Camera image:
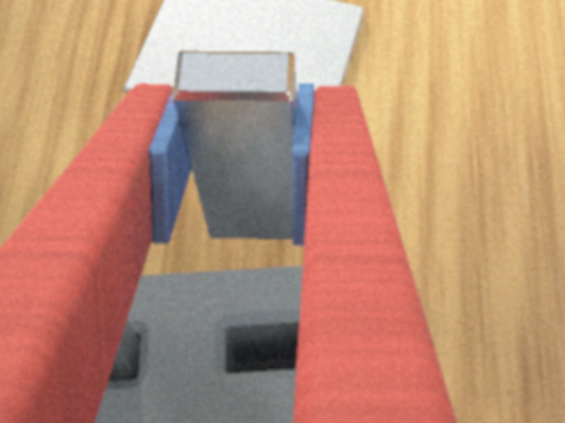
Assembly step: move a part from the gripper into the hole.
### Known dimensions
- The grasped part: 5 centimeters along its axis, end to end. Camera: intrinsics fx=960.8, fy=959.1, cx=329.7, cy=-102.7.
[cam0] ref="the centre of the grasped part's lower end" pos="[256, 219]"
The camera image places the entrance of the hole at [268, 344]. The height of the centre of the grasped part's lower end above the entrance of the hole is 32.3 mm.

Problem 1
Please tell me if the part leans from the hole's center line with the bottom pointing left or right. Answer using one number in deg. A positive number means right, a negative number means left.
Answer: 0
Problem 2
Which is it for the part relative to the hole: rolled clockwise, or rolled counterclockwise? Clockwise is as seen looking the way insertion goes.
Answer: clockwise
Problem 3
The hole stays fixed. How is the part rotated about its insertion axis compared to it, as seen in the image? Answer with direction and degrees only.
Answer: clockwise 4 degrees
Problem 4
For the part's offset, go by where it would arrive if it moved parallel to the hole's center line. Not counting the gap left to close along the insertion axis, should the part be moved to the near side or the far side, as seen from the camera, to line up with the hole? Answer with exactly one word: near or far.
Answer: near
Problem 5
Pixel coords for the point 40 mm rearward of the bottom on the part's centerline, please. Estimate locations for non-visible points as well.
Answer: [239, 107]
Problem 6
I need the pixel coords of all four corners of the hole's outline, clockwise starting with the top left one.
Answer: [224, 323], [311, 318], [313, 366], [223, 371]
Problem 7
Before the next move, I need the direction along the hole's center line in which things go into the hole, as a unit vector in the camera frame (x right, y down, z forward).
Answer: [0.00, 0.63, 0.78]
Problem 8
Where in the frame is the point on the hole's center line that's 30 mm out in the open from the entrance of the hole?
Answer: [259, 294]
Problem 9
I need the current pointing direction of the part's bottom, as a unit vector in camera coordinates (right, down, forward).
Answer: [0.00, 0.63, 0.77]
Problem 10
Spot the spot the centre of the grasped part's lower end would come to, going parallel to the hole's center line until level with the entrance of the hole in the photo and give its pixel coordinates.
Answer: [266, 282]
